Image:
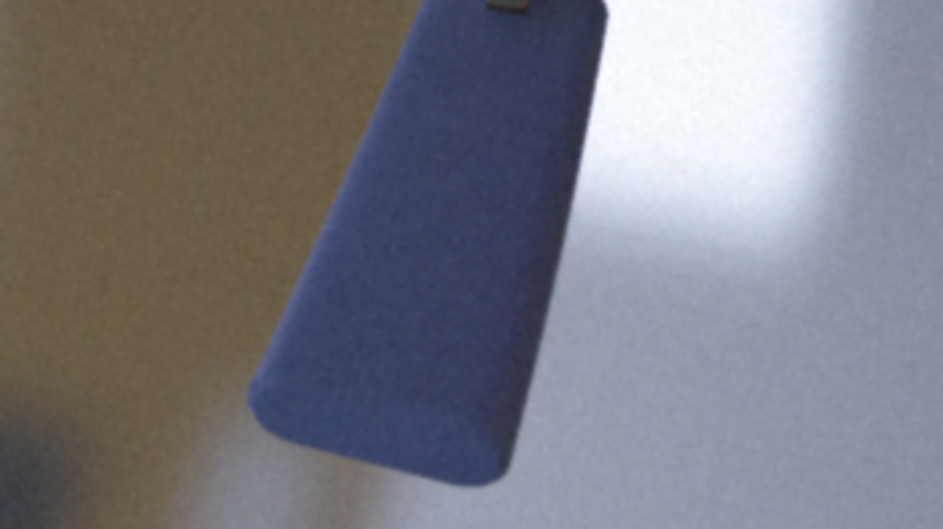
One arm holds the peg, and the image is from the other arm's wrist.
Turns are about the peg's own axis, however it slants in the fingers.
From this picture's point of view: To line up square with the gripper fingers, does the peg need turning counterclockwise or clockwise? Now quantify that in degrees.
Counterclockwise, 6 deg
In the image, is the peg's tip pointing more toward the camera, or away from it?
Toward
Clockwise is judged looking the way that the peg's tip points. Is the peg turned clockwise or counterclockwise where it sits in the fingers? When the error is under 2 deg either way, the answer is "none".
Counterclockwise
